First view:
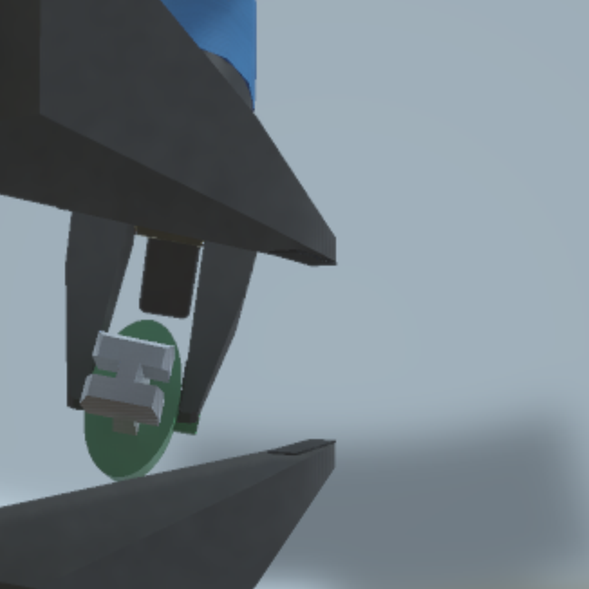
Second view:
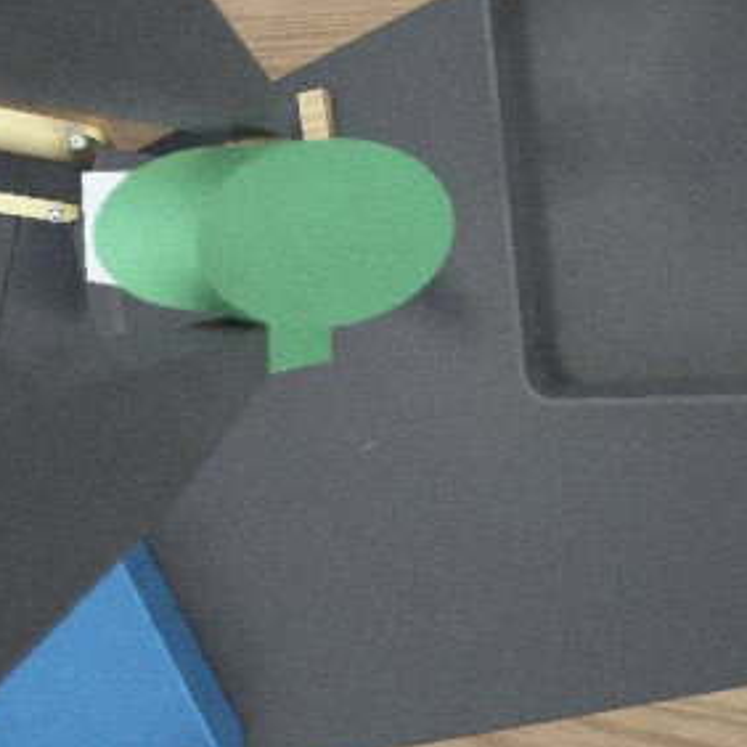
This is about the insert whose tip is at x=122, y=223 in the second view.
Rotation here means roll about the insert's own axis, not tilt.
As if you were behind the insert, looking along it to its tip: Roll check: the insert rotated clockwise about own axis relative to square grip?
no

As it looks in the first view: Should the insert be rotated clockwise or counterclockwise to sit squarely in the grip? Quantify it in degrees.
counterclockwise, 4°

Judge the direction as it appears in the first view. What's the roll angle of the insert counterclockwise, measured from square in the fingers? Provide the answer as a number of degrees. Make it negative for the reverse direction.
-4

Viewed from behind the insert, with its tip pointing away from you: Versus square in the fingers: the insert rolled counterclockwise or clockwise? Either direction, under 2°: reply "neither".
counterclockwise
